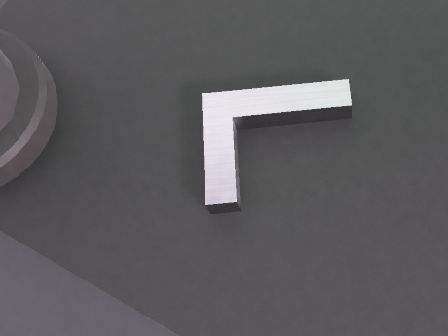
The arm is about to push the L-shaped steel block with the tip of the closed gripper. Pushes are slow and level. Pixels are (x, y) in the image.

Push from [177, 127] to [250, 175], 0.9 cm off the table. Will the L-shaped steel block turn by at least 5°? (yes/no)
yes
